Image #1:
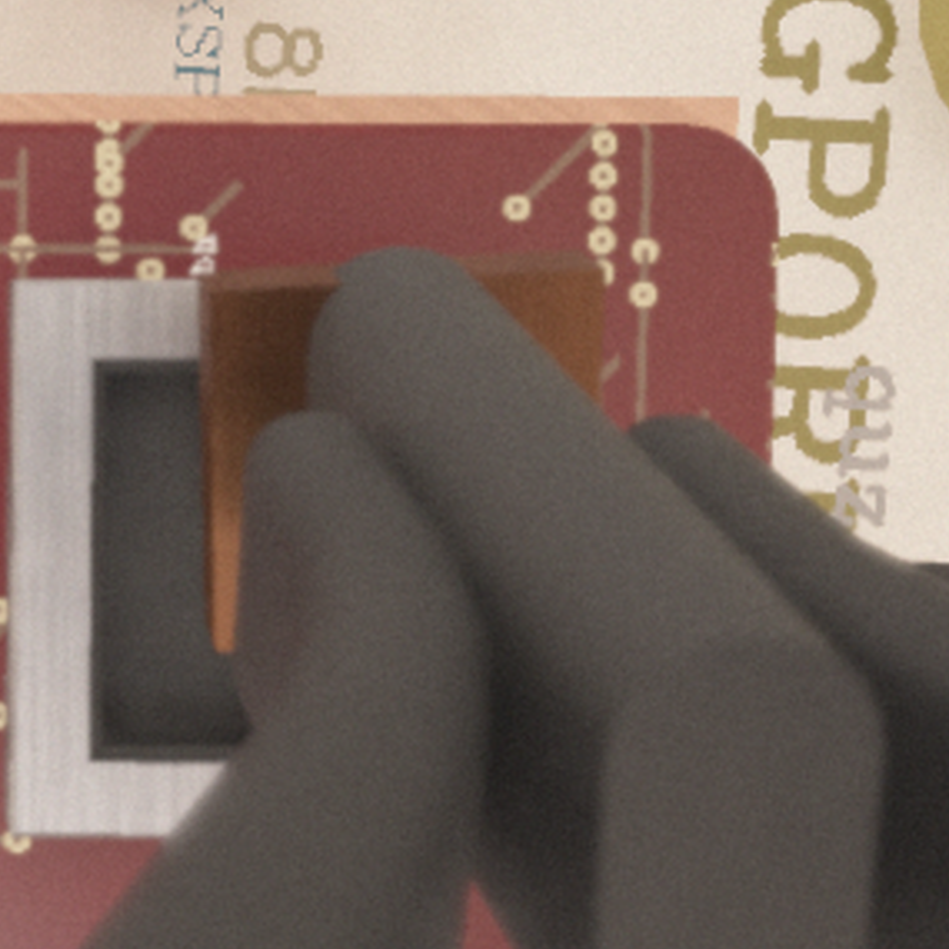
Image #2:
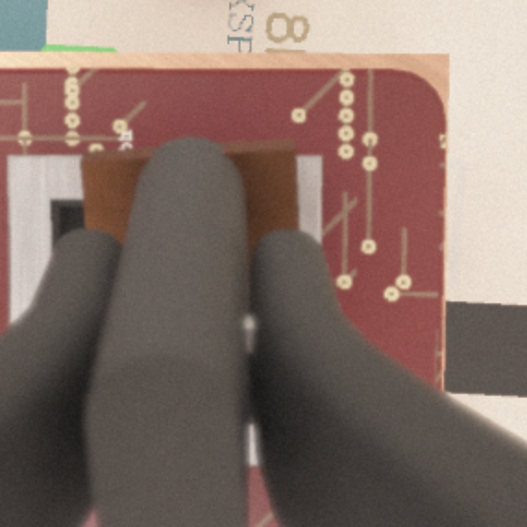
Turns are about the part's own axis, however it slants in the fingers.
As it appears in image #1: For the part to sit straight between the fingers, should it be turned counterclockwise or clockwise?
clockwise
